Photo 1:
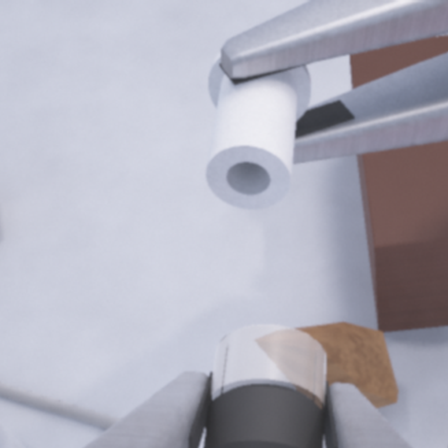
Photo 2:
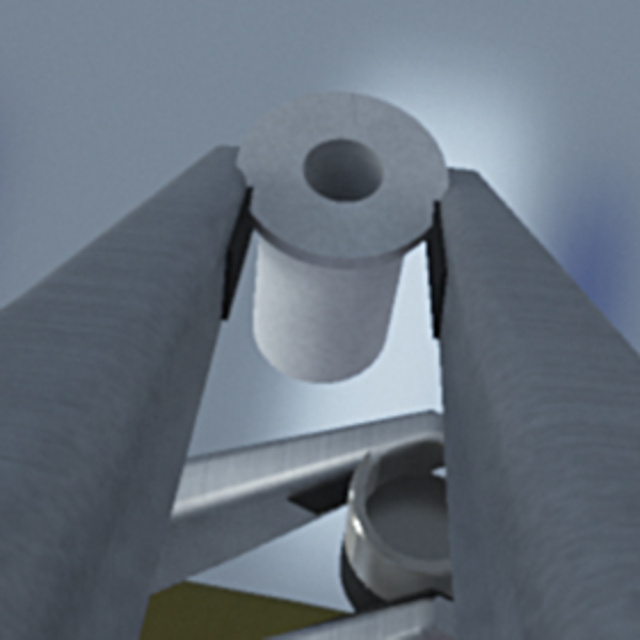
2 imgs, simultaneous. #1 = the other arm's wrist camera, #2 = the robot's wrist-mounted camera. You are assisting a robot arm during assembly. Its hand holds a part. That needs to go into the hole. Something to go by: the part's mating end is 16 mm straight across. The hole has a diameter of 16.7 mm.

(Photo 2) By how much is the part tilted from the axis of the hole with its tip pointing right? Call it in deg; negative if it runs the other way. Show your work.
Tip at (321, 323)
20 mm back along its center line: (335, 222)
If it were straight, that would be at (331, 222)
The difference has a component of 4.3 px right
At about 9.36 px/mm, that's 4.3 / 9.36 = 0.5 mm
Its rear end leans asin(0.5 / 20) = 1° that way, so its tip points left
=> -1

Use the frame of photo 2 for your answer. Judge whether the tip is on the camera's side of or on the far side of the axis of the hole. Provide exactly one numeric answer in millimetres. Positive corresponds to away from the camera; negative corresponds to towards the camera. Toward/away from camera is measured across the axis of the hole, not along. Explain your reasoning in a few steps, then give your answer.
Photo 2: tip at (321, 323), hole at (427, 498)
Photo 1: tip at (248, 178), hole at (271, 355)
Let g be the gap along the axis, d the offset away from photo 2's camera, and s the offset to the right in photo 2
s ≈ -16.8 mm
In photo 2 it looks 15.5 mm out along the axis: 0.43 g + 0.9 d + 0.1 s = 15.5
In photo 1 it looks 32.7 mm out along the axis: 0.84 g - 0.06 d - 0.54 s = 32.7
Solving: g = 28.5 mm, d = 5.5 mm
=> +5.5
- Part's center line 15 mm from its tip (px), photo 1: (254, 127)
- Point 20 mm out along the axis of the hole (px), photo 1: (278, 271)
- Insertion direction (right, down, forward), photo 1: [-0.04, 0.82, -0.57]
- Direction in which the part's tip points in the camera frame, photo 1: [-0.04, 0.80, -0.59]
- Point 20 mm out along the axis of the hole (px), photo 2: (446, 425)
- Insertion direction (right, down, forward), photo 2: [-0.10, 0.68, 0.73]
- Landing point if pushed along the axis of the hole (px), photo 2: (309, 437)
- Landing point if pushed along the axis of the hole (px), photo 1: (233, 299)

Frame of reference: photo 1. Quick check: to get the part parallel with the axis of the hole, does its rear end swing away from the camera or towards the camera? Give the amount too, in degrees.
1 deg towards
